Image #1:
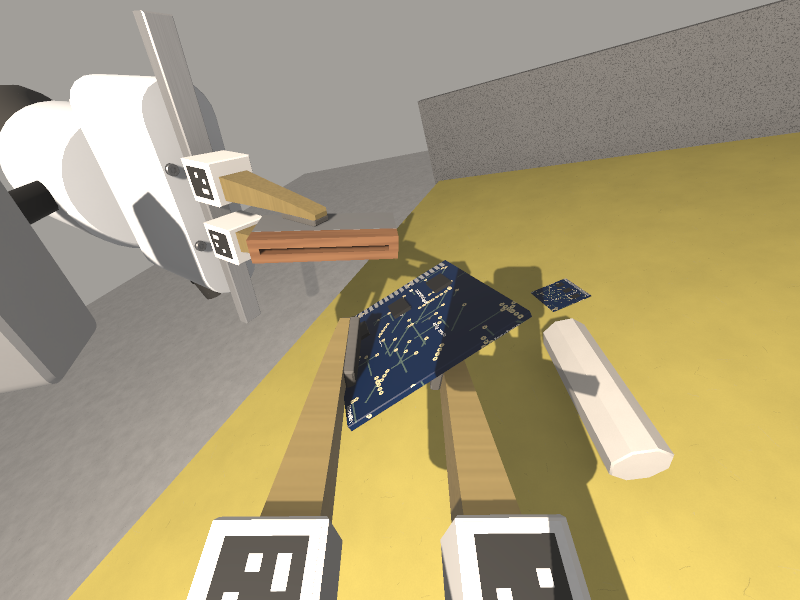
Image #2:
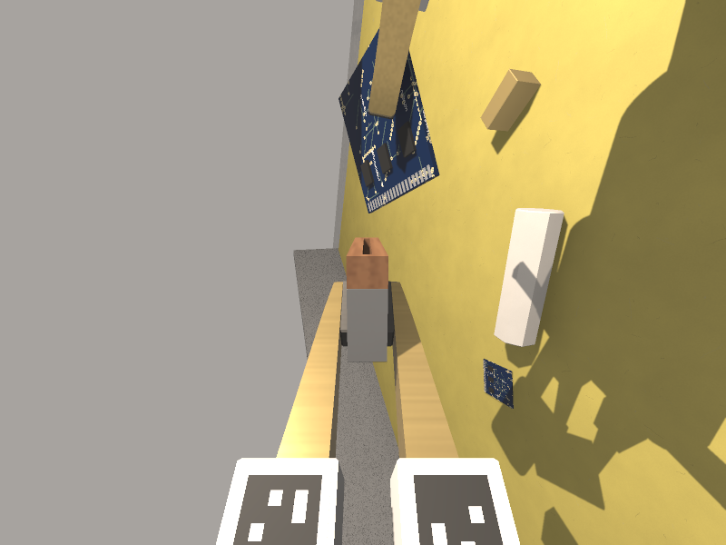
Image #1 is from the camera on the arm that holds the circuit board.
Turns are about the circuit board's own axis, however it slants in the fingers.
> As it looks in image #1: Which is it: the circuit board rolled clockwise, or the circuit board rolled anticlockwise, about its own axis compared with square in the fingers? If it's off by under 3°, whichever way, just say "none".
anticlockwise

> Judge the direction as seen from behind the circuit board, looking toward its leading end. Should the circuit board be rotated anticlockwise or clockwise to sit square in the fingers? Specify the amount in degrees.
30° clockwise

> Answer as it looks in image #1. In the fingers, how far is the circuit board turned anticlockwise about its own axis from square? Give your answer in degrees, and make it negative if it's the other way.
30

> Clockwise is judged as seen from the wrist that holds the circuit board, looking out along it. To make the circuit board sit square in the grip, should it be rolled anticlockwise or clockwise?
clockwise
